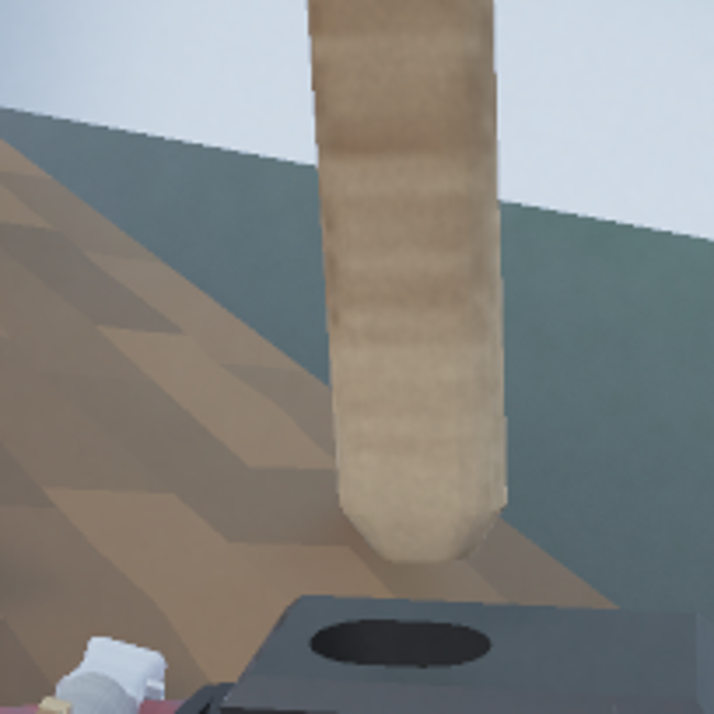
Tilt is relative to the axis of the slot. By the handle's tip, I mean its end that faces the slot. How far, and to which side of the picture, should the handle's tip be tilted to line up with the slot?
2.1° to the left

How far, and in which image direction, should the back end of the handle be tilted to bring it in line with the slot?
2.1° to the right

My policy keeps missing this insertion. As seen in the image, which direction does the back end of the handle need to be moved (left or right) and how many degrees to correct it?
Right, 2.1 degrees

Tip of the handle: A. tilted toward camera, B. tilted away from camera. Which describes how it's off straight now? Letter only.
A

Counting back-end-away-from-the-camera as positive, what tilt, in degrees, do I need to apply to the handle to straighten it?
-3.3 degrees

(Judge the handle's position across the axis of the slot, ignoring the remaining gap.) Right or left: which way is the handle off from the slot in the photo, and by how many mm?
Right, 2.1 mm

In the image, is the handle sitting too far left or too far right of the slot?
Right
